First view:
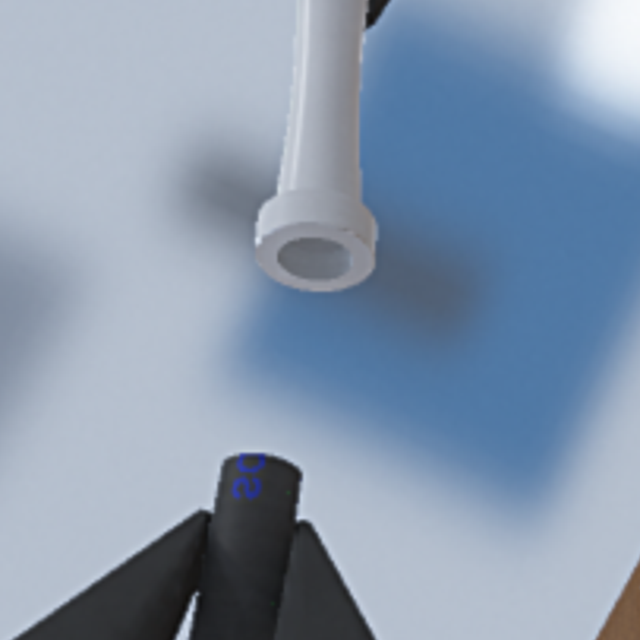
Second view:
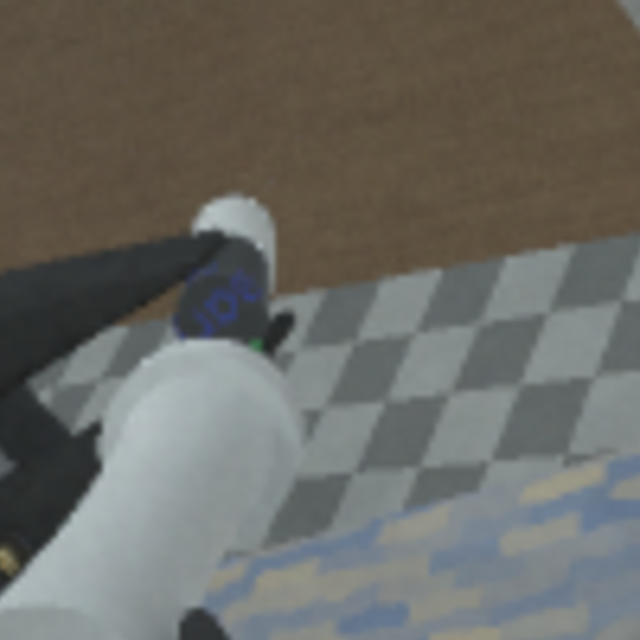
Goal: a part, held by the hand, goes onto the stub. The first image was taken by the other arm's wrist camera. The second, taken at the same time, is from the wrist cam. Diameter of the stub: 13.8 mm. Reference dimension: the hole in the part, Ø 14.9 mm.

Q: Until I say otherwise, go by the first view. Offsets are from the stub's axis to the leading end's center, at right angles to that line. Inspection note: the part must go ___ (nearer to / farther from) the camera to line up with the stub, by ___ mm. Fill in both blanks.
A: Farther from, 3.5 mm

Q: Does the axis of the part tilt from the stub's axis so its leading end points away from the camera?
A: Yes

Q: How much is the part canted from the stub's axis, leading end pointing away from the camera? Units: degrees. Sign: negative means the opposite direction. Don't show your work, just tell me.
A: 5.1

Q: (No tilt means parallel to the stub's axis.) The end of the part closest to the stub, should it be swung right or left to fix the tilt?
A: It should be swung left.

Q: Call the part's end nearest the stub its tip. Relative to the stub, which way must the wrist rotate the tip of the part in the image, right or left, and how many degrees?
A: Left, 4.1 degrees
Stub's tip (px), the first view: (262, 471)
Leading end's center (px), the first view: (315, 259)
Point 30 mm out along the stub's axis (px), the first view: (285, 328)
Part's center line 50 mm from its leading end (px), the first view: (327, 70)
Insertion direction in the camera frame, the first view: [-0.05, 0.84, -0.54]
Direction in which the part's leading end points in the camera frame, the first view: [0.00, 0.89, -0.45]
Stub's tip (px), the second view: (221, 320)
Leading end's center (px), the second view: (209, 431)
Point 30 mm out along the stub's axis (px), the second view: (214, 365)
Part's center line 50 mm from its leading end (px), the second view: (129, 570)
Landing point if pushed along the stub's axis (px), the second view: (220, 354)
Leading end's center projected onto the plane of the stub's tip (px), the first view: (284, 465)

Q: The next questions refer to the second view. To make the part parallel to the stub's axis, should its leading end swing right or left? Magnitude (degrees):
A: Left, 6.5°

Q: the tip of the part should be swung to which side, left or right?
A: left

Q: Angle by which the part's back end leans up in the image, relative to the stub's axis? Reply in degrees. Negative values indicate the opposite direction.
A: -0.5
